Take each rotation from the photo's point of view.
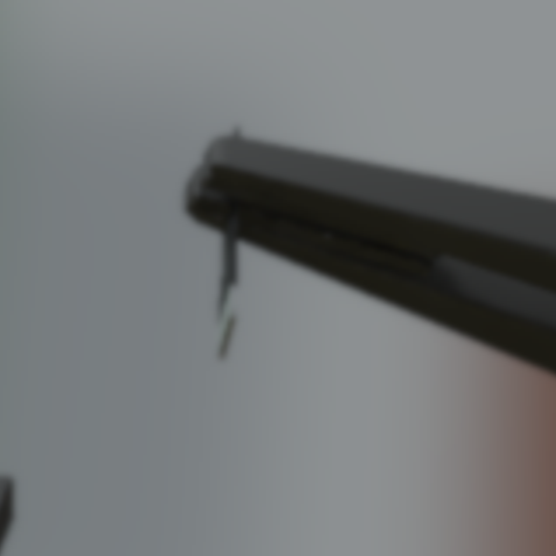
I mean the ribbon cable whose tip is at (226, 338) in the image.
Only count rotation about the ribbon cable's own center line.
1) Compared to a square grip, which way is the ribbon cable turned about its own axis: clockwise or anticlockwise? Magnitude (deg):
12 deg anticlockwise
